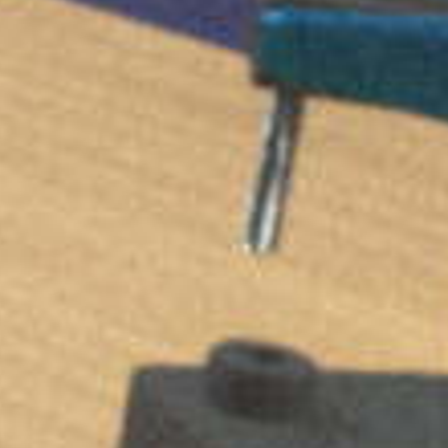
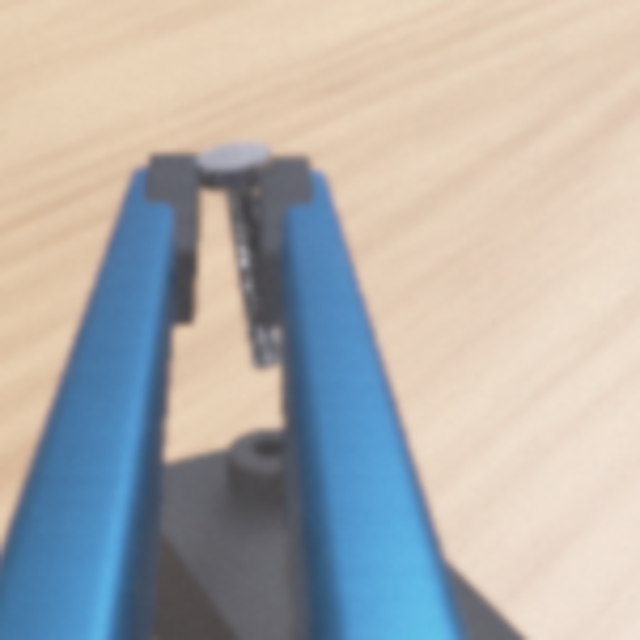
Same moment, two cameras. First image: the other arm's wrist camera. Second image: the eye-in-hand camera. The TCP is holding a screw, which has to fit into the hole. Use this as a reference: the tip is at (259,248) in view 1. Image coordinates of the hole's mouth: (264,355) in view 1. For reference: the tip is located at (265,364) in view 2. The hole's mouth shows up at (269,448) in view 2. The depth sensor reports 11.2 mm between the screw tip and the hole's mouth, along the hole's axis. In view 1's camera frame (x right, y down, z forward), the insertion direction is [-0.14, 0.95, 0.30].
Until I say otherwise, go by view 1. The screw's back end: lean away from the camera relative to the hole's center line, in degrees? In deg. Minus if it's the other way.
-7
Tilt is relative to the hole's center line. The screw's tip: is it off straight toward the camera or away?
Away, by 7°.
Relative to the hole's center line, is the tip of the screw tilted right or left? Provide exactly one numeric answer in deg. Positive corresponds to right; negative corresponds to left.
0
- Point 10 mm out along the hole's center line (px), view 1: (281,263)
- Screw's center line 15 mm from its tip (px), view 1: (286,109)
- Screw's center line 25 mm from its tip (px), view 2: (239,189)
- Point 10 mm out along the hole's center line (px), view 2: (268,381)
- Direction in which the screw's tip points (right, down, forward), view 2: [0.14, 0.91, 0.38]
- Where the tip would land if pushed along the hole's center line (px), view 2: (267,438)
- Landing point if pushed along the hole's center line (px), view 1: (239,352)
